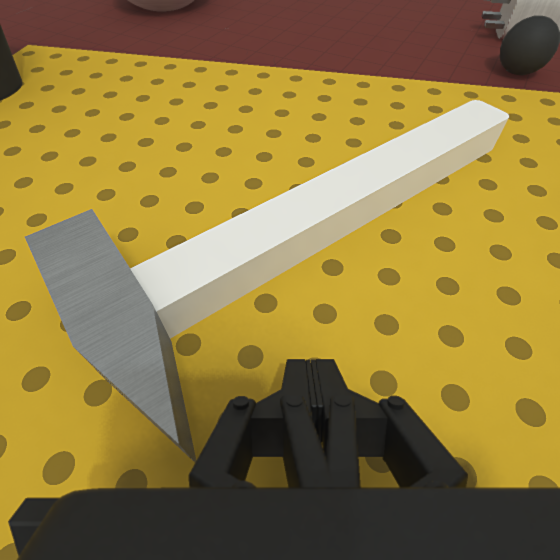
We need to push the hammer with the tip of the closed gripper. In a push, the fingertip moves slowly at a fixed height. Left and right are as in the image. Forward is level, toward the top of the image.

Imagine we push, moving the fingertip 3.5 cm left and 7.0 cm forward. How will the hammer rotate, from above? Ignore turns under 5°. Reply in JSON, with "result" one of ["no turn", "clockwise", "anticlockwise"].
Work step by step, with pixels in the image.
The push goes from [310, 375] to [228, 235].
In the image, it goes mostly up.
The center of mass is at [147, 293]. Projected to the push's height, it's at [151, 300].
The push's line passes right of the center of mass.
Pushing up, right of the center of mass, turns it counterclockwise.
Answer: {"result": "anticlockwise"}
